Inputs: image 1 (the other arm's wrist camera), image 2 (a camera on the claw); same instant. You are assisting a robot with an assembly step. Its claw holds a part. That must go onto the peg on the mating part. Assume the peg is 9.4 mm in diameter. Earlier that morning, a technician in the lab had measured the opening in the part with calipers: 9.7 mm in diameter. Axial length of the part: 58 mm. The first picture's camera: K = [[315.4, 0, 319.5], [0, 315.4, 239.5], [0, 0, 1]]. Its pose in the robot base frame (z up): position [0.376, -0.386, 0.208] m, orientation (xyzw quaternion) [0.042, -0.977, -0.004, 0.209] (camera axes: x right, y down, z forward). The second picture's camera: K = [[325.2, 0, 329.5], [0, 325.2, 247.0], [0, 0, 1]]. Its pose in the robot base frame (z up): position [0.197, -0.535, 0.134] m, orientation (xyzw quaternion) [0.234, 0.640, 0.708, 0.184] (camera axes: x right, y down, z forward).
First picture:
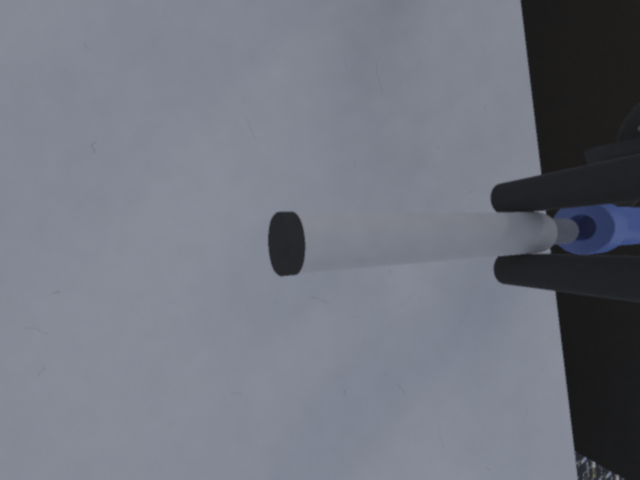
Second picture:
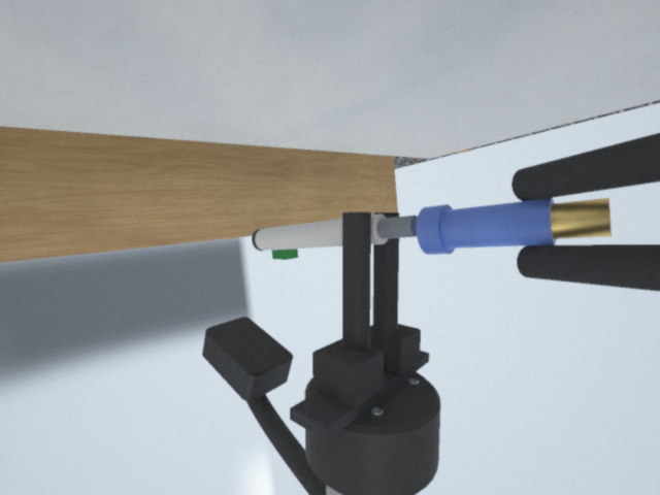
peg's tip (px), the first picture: (564, 231)
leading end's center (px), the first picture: (580, 227)
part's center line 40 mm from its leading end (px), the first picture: (633, 225)
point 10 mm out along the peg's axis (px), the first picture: (579, 230)
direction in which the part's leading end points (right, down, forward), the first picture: [-0.91, 0.04, -0.42]
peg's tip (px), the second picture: (415, 225)
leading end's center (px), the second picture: (426, 230)
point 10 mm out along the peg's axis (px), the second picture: (437, 223)
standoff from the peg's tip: 6 mm
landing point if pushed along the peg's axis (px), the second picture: (414, 231)
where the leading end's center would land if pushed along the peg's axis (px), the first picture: (571, 228)
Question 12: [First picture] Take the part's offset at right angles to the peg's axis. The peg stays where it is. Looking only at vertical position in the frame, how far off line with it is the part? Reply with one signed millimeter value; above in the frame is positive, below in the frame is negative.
+1 mm
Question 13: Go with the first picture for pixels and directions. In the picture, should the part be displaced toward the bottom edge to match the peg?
Yes
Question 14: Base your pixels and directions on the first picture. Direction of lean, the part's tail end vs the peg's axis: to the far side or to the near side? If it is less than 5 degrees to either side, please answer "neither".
neither
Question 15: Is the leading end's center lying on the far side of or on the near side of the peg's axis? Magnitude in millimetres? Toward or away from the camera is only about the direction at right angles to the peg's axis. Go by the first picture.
near side, 3 mm
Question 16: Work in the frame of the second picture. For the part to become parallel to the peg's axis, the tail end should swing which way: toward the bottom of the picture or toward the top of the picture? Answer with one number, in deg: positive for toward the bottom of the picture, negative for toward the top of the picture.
0
